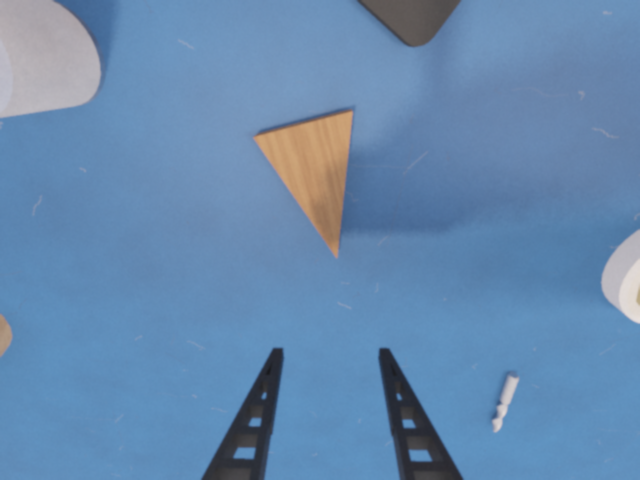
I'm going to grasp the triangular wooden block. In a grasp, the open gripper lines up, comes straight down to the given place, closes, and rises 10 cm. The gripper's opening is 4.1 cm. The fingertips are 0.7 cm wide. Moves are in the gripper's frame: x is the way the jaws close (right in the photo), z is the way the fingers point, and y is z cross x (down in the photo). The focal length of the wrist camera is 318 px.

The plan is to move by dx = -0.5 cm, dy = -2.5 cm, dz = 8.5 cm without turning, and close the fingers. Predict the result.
A finger catches its edge, and pushes it aside.

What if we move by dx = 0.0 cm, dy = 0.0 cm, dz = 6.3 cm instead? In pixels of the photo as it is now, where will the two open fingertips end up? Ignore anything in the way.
(296, 271) and (364, 271)

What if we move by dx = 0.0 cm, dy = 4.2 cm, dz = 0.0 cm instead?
(290, 412) and (372, 413)

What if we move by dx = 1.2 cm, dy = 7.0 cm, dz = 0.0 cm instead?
(316, 444) and (393, 445)

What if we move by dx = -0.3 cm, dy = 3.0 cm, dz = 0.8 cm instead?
(284, 383) and (366, 384)
